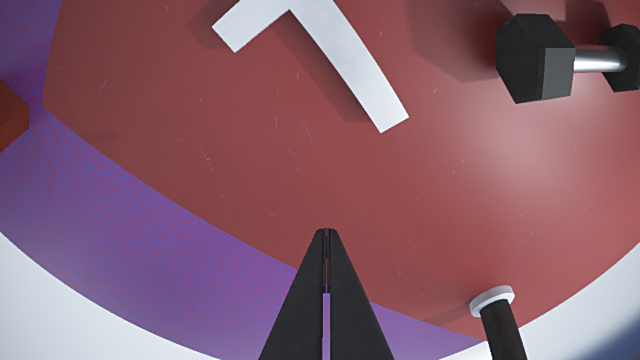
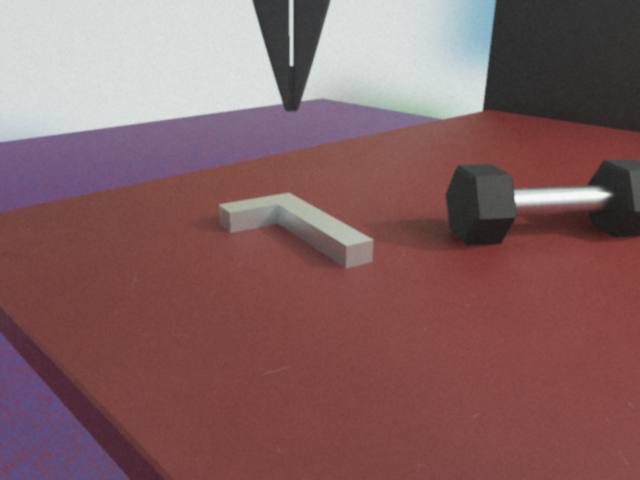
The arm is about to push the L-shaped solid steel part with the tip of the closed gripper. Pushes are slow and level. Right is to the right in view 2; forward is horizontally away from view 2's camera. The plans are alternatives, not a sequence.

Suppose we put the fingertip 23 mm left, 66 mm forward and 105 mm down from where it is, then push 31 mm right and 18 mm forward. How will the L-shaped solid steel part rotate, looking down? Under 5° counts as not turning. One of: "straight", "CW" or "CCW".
CW

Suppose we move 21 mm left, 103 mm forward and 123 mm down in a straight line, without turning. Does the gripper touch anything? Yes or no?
Yes

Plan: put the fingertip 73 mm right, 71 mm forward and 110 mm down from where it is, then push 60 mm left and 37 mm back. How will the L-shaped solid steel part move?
It slides, and turns clockwise by about 25° (seen from above).
